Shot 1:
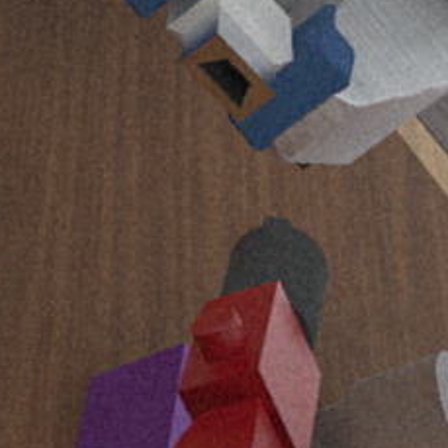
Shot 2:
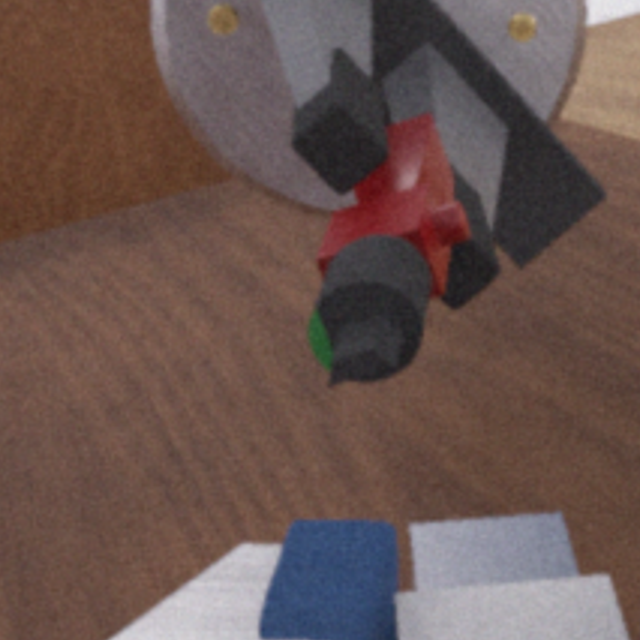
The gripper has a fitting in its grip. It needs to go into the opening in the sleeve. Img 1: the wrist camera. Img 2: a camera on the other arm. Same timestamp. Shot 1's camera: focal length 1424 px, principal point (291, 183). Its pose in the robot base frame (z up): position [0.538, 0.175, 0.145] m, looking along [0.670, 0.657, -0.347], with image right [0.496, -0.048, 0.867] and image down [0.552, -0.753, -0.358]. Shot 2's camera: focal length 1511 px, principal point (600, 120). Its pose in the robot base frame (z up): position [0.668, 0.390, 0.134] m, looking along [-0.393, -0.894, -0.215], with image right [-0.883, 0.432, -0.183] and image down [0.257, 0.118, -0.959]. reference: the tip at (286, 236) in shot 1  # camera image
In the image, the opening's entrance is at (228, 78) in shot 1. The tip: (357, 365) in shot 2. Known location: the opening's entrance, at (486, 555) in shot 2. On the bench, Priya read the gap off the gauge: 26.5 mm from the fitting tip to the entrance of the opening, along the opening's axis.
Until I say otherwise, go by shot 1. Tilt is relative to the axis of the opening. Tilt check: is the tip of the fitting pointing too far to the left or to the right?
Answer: right
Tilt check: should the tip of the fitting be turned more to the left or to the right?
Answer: left
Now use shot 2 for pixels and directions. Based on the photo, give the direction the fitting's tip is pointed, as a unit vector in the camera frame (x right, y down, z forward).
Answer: [0.04, 0.27, -0.96]
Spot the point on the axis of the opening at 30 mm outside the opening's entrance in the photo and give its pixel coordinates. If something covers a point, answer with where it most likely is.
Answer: (449, 357)
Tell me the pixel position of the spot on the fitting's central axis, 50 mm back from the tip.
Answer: (404, 181)
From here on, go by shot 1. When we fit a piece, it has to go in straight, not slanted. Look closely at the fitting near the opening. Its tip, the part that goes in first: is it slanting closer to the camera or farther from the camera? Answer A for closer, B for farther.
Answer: B
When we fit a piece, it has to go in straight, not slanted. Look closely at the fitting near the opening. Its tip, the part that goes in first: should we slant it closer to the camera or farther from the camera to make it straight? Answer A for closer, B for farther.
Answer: A
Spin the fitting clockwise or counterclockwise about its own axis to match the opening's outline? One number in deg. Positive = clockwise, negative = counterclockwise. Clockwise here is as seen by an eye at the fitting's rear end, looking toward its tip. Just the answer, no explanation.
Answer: -18
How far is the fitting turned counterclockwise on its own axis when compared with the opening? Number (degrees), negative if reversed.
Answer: -18
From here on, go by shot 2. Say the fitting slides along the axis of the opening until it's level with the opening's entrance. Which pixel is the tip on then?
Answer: (368, 546)
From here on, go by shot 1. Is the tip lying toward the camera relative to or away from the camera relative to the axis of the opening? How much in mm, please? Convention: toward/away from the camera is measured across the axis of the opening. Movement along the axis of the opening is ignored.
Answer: away, 5.1 mm
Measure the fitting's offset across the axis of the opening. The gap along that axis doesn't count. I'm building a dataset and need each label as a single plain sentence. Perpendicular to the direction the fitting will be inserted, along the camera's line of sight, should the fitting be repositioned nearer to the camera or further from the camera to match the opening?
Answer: It should be repositioned nearer to the camera.
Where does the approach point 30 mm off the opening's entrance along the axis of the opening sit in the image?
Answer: (223, 211)
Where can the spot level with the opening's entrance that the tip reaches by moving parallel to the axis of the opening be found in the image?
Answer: (282, 117)
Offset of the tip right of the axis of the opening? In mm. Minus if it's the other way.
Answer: 6.4
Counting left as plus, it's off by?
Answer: -6.4 mm
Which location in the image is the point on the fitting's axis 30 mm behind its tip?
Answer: (248, 401)
